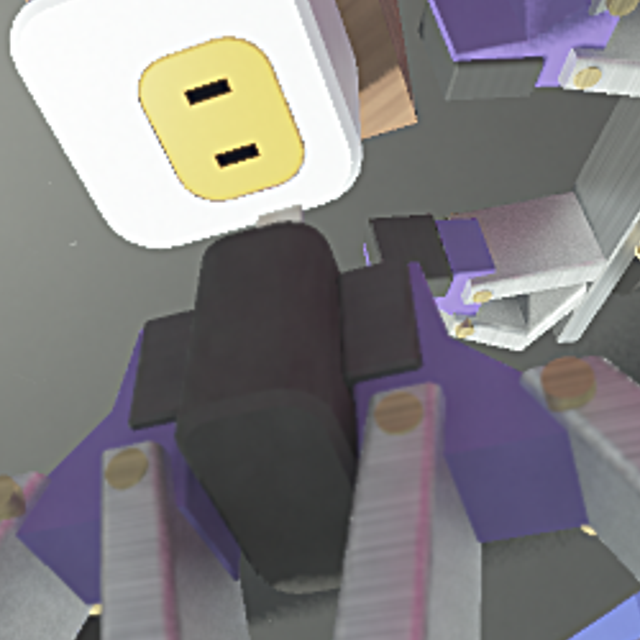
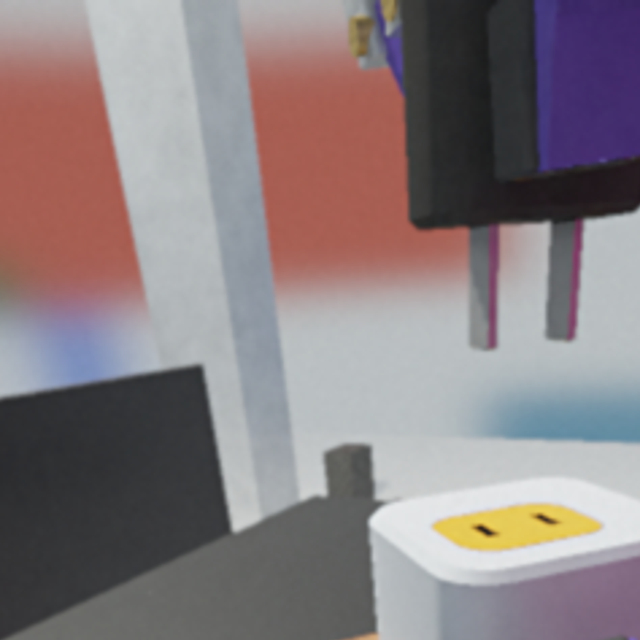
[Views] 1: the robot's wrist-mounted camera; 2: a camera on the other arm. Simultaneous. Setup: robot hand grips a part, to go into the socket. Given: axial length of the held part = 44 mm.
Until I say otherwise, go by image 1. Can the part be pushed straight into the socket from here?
Not yet. Shift the part 13 mm left and 1 mm closer to the camera. Then slide it straight in.

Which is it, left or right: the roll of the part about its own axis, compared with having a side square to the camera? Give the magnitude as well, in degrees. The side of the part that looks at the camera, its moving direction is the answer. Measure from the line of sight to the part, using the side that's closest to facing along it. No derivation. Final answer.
20° left
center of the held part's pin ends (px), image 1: (295, 247)
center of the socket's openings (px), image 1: (222, 124)
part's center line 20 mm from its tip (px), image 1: (294, 345)
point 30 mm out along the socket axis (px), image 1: (202, 227)
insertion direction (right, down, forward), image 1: [0.07, -0.60, 0.80]
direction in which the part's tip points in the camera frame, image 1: [0.05, -0.60, 0.80]
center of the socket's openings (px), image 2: (515, 524)
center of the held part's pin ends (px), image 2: (521, 345)
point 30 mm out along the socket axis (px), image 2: (520, 346)
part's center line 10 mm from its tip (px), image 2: (524, 266)
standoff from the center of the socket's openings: 31 mm
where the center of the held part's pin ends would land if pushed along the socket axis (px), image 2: (515, 549)
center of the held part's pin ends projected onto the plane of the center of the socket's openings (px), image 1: (301, 137)

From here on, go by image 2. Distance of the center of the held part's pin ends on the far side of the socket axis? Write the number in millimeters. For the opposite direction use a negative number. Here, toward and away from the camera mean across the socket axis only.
-13

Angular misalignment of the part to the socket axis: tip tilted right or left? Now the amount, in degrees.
0°

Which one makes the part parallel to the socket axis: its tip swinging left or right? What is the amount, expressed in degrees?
0°
